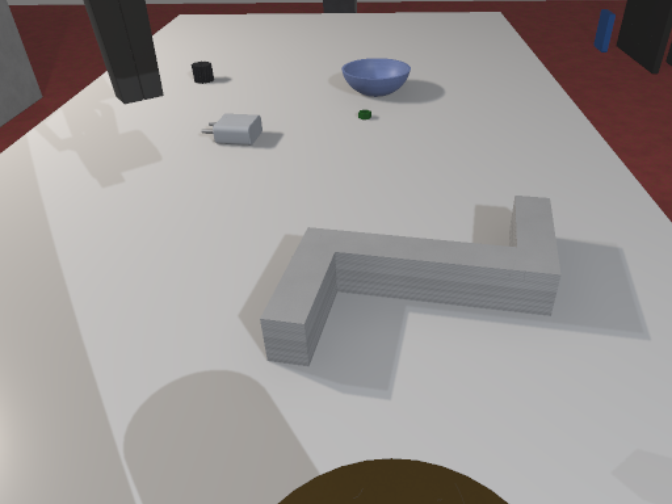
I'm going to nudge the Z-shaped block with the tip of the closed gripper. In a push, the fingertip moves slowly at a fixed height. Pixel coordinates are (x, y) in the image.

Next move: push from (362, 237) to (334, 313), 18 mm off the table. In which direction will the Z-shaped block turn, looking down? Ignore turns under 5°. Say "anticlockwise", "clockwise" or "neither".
anticlockwise
